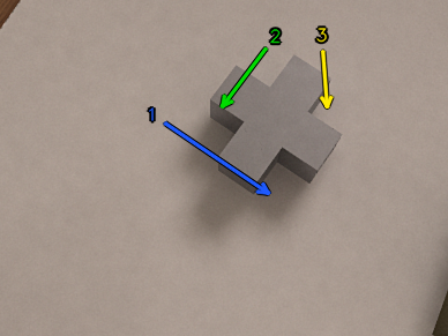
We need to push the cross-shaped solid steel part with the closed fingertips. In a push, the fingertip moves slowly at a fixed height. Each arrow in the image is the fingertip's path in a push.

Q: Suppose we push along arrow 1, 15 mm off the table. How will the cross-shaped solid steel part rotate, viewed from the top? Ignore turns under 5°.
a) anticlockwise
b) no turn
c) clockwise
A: a
